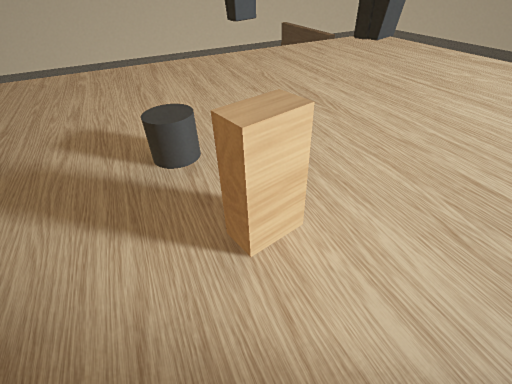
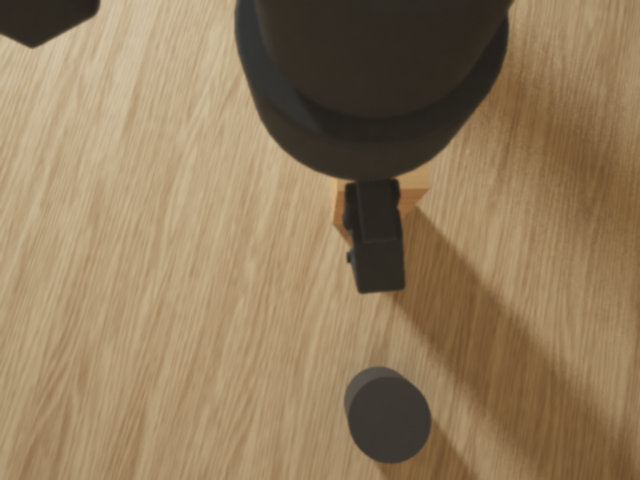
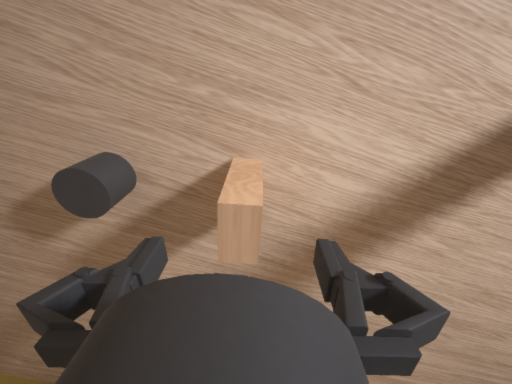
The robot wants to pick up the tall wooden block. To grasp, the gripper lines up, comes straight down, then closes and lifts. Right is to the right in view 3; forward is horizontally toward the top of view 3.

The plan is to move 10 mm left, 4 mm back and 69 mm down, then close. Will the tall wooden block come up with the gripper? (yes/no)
yes

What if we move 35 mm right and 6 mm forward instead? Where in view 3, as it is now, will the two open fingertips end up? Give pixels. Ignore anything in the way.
(233, 239) and (387, 241)

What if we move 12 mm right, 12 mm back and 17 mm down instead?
(200, 245) and (326, 247)

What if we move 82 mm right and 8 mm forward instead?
(329, 237) and (485, 239)

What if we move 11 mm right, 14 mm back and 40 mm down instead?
(207, 227) and (316, 229)

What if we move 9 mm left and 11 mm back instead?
(154, 264) and (295, 267)

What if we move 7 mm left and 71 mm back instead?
(175, 334) and (291, 336)

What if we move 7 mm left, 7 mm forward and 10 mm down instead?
(157, 225) and (298, 227)
